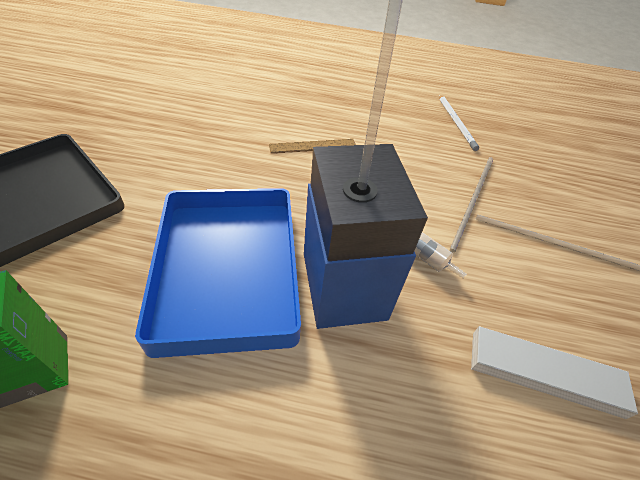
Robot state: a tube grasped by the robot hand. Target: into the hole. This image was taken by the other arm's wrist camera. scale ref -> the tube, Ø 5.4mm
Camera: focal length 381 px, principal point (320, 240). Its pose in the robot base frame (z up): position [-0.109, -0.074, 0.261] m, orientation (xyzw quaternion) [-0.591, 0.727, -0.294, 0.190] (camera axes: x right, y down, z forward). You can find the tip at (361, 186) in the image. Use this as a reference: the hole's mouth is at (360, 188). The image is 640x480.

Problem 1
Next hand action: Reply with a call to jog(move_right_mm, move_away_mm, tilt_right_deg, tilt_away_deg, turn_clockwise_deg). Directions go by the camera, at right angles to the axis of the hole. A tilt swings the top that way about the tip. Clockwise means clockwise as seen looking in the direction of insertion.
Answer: jog(-0.7, -1.6, 1, -1, 0)

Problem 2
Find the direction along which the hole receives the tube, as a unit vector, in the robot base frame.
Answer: [0.00, 0.00, -1.00]

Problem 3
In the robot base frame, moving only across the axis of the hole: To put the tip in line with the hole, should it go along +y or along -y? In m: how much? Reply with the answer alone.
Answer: +y, 0.0013 m

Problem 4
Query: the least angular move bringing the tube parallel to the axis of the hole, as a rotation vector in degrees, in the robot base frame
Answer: [1, -1, 0]

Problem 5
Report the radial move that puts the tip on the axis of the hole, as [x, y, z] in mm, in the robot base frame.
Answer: [-1.1, 1.3, 0.0]

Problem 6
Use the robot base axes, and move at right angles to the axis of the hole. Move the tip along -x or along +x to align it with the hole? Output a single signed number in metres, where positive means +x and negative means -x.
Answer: -0.0011

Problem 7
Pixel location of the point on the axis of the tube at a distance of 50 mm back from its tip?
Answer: (376, 107)

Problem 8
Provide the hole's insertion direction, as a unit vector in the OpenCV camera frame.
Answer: [-0.07, 0.65, 0.76]

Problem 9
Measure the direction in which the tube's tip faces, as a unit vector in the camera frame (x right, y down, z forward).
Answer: [-0.06, 0.66, 0.75]

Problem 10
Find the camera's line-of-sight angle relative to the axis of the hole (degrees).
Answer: 49 degrees

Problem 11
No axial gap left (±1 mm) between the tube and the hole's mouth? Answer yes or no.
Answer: Yes

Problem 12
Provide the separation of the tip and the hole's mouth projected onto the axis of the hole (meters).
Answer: 0.0002 m

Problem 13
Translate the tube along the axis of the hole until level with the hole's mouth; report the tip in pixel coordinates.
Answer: (361, 187)

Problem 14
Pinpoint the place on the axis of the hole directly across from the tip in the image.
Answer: (360, 188)
